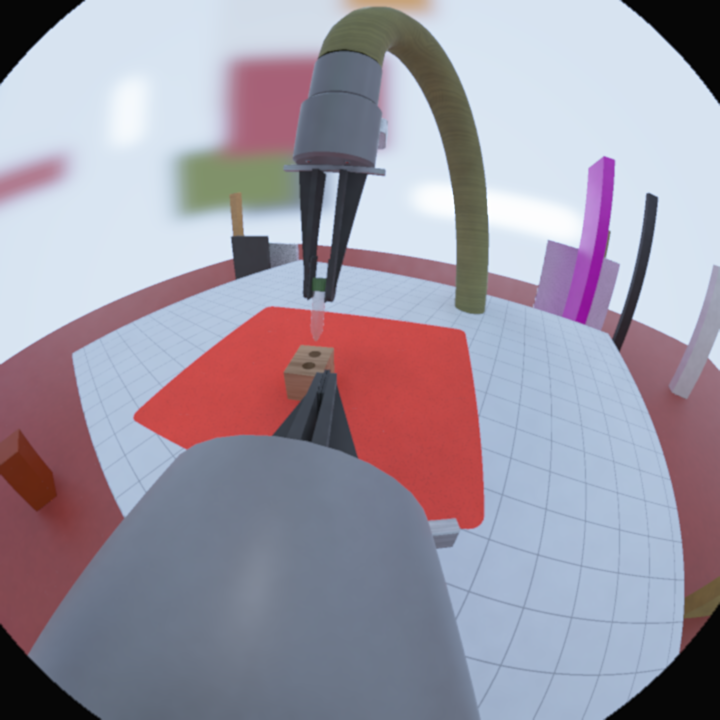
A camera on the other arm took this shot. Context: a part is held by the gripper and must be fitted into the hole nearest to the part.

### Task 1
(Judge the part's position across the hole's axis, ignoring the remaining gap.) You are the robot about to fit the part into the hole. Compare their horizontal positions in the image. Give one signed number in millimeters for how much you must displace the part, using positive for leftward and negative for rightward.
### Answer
+1.9 mm

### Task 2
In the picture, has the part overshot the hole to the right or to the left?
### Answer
It has overshot to the right.

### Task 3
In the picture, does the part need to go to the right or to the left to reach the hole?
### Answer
It needs to go to the left.

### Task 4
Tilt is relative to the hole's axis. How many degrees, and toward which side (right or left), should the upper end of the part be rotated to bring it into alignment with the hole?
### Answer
7.1° to the left

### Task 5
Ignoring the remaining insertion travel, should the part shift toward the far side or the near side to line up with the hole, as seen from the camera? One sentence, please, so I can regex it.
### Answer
It should shift toward the near side.

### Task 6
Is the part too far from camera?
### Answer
Yes

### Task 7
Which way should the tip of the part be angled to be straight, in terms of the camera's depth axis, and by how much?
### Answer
Away from the camera, 4.7°
